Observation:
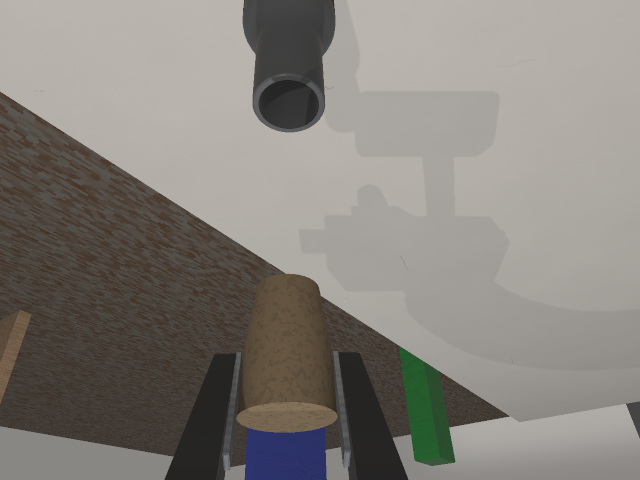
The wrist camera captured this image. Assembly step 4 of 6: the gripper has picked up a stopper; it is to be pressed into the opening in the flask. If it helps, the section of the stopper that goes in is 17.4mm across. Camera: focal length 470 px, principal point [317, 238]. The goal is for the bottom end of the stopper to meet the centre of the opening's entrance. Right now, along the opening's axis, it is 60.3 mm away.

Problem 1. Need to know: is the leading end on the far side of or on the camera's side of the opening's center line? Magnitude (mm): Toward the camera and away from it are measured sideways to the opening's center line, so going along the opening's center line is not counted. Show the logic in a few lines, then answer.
Leading end at [288, 290], opening at [288, 105]
Gap along the axis ≈ 60.3 mm
Pushed straight in, it lands at [289, 108]
Its miss has a component of 2.7 px away from the camera
Scale that way ≈ 2.76 px/mm
Offset = 2.7 / 2.76 = 1.0 mm
Final answer: far side, 1.0 mm

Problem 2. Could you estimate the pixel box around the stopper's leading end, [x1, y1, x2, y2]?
[256, 273, 319, 306]

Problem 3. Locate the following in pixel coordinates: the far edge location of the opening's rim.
[288, 128]

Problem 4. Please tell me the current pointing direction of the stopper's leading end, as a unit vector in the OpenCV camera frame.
[-0.03, -0.80, 0.61]

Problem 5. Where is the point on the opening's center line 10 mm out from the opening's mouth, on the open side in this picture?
[288, 129]

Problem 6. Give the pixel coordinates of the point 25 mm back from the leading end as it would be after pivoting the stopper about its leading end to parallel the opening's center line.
[287, 408]
